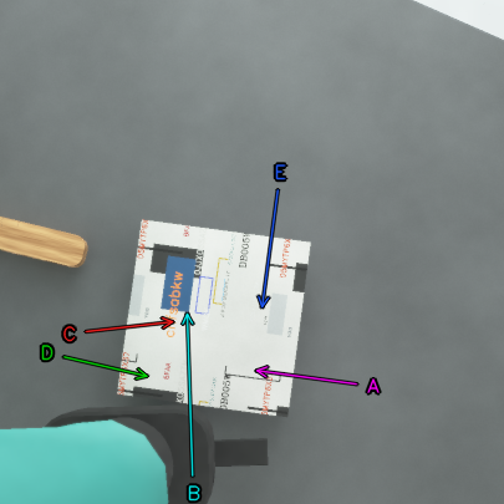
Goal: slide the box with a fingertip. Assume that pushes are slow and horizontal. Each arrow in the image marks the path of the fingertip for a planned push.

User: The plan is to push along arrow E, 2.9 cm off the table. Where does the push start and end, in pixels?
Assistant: From [277, 189] to [262, 306]

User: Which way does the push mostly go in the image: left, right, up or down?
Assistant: down

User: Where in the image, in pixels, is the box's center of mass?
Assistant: [215, 319]

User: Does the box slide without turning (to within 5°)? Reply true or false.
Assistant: false
